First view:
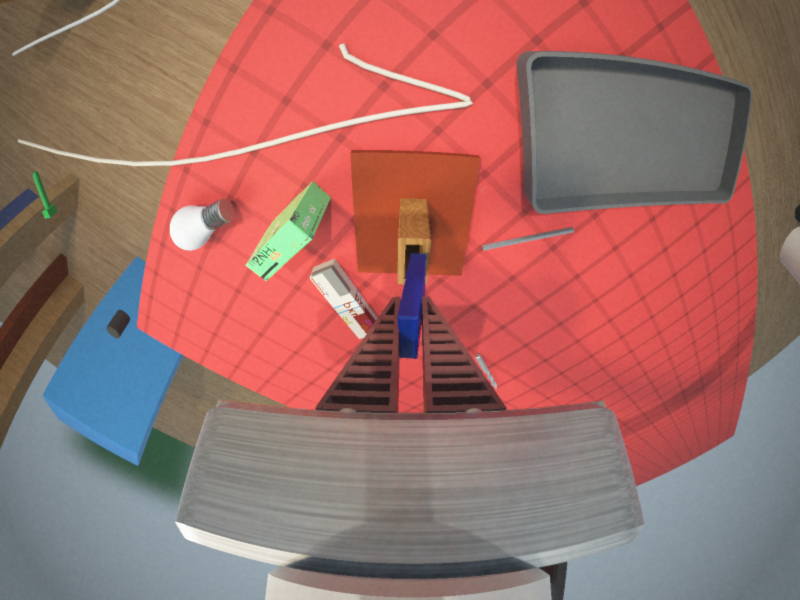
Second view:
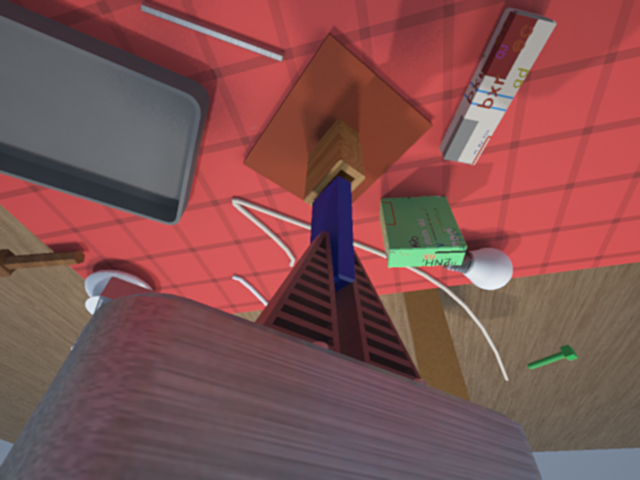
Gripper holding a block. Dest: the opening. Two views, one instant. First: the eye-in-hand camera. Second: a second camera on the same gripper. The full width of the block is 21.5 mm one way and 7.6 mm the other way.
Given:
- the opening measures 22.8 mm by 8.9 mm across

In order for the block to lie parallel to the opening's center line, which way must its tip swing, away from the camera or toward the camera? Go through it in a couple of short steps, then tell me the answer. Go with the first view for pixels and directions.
If it were straight, the block would be seen about 38° from end-on
It's seen about 30° from end-on
Its rear end leans 38 - 30 = 8° toward the camera, so its tip points away from the camera
Answer: Toward

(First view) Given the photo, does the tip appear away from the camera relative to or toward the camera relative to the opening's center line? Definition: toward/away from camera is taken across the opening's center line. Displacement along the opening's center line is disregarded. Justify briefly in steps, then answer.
The first view: tip at [418, 271], opening at [413, 262]
The second view: tip at [331, 191], opening at [333, 189]
Let g be the gap along the axis, d the offset away from the first view's camera, and s the offset to the right in the first view
s ≈ 2.6 mm
In the first view it looks 4.6 mm out along the axis: 0.6 g + 0.8 d - 0.01 s = 4.6
In the second view it looks 1.0 mm out along the axis: 0.57 g - 0.67 d - 0.47 s = 1.0
Solving: g = 5.7 mm, d = 1.5 mm
Answer: Away

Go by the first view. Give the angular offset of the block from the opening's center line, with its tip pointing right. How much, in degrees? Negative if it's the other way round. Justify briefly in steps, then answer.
Tip at [418, 271]
50 mm back along its center line: [408, 335]
If it were straight, that would be at [420, 349]
The difference has a component of 11.9 px left
At about 2.53 px/mm, that's 11.9 / 2.53 = 4.7 mm
Its rear end leans asin(4.7 / 50) = 5° that way, so its tip points right
Answer: +5

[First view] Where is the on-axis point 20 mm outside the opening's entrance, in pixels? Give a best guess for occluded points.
[413, 287]

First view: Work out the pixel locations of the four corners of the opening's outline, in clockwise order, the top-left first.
[405, 244], [423, 244], [420, 279], [404, 279]

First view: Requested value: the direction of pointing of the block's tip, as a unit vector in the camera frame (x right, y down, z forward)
[0.12, -0.56, 0.82]

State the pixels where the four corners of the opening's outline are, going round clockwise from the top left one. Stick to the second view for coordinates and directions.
[341, 168], [355, 178], [326, 208], [312, 199]

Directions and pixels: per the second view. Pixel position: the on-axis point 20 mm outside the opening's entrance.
[333, 215]

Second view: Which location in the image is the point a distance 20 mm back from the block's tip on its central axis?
[330, 224]

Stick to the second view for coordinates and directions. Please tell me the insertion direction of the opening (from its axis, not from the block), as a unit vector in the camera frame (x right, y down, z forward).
[0.02, -0.69, 0.73]

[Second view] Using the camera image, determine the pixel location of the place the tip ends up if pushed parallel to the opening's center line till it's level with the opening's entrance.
[331, 185]

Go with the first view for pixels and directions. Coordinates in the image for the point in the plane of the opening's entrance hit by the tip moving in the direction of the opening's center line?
[418, 264]

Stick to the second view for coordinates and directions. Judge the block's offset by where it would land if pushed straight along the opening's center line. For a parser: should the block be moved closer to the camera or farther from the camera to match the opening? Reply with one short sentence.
It should be moved farther from the camera.
